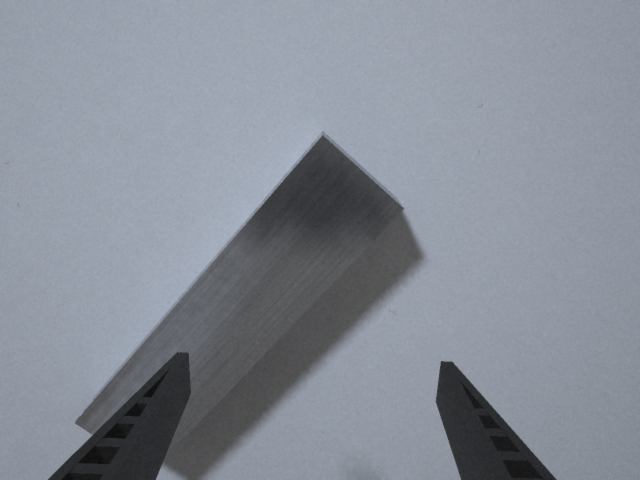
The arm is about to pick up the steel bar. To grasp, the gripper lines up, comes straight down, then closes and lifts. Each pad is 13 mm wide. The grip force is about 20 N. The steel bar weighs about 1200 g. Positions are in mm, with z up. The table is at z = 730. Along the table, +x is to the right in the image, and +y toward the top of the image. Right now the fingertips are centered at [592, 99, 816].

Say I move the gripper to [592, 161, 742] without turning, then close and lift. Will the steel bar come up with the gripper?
No

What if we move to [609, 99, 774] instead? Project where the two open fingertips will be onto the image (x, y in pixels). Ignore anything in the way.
[269, 306] and [457, 313]

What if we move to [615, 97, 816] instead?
[274, 379] and [522, 388]
